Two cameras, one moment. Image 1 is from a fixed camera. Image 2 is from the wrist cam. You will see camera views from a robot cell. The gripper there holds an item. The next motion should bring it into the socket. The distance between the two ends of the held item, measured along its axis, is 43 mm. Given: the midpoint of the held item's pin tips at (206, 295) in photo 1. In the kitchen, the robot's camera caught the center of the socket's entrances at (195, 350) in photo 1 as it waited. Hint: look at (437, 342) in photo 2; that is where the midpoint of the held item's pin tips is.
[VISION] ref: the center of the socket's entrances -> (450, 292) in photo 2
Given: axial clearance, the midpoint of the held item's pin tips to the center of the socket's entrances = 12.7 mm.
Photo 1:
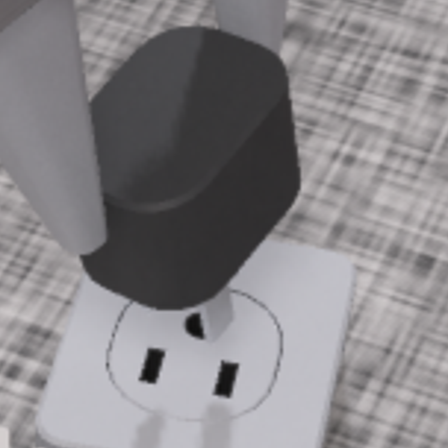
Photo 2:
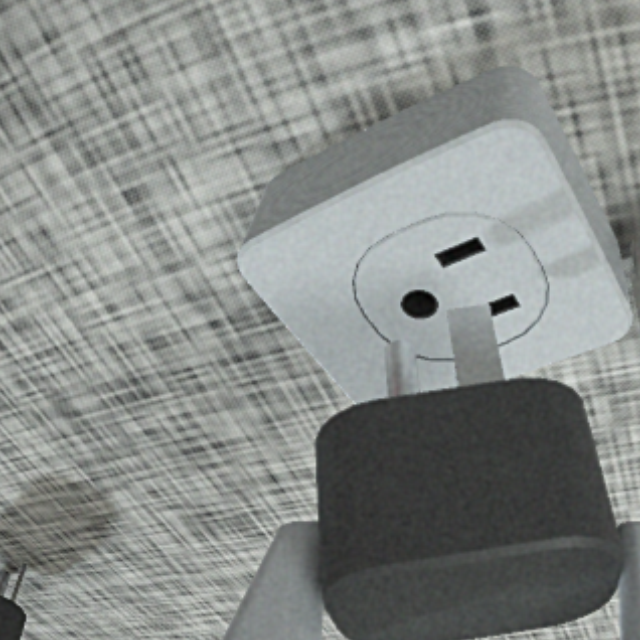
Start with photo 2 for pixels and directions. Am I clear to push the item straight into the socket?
Not yet. Tilt the item's tail end 10° to the left and 6° nearer to the camera, pivoting on its leading end. Twist it 23° anticlockwise, as seen from its tail end. Move the item 0.15 cm to the right. Then guide it straight in.
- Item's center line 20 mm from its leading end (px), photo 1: (190, 215)
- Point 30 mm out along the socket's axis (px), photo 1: (206, 226)
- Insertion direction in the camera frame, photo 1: [0.02, 0.60, 0.80]
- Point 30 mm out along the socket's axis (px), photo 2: (441, 427)
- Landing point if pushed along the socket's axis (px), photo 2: (441, 290)
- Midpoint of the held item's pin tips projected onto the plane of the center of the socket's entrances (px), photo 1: (201, 345)
